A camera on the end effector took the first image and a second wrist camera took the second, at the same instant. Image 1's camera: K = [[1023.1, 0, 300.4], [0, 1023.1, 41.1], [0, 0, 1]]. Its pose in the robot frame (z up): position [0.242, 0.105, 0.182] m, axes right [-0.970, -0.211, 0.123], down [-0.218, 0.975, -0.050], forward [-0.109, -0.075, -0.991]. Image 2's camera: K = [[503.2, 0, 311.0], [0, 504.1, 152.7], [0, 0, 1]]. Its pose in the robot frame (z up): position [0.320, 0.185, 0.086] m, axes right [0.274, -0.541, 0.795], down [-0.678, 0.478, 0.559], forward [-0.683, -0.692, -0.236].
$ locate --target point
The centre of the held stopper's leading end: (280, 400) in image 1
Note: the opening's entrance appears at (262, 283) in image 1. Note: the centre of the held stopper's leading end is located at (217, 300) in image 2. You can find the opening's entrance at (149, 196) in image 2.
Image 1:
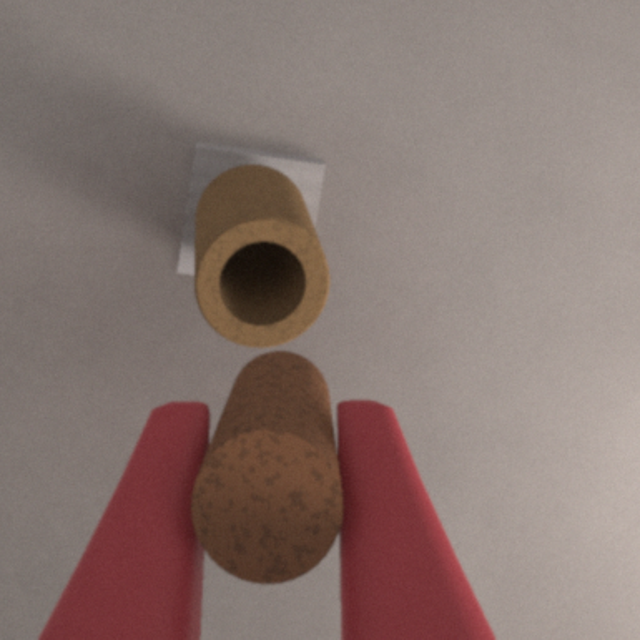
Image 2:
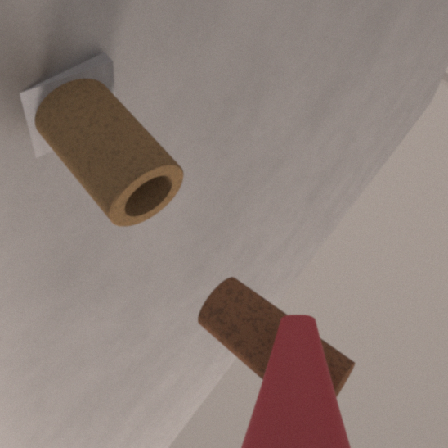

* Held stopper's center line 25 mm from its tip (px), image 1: (269, 484)
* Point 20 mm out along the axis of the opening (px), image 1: (272, 339)
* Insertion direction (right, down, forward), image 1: [-0.10, -0.11, 0.99]
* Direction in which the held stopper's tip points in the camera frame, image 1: [0.02, 0.05, 1.00]
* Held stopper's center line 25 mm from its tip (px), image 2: (314, 376)
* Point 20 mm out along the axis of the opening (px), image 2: (202, 257)
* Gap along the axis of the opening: 29.4 mm
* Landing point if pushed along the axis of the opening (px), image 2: (136, 205)
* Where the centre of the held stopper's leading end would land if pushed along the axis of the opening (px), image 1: (264, 306)
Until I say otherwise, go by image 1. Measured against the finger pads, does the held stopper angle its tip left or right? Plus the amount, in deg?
0°
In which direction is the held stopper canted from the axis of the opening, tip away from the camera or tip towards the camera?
Away
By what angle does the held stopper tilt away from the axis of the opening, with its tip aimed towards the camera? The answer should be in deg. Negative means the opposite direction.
-10
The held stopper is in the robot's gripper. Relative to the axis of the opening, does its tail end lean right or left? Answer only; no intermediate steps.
Left
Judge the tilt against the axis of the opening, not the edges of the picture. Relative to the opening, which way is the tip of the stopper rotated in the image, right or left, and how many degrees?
Right, 5 degrees
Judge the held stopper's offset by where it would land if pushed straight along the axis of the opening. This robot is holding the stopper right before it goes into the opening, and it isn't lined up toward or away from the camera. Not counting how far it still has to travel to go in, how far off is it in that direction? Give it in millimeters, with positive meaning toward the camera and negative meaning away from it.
-3.4 mm
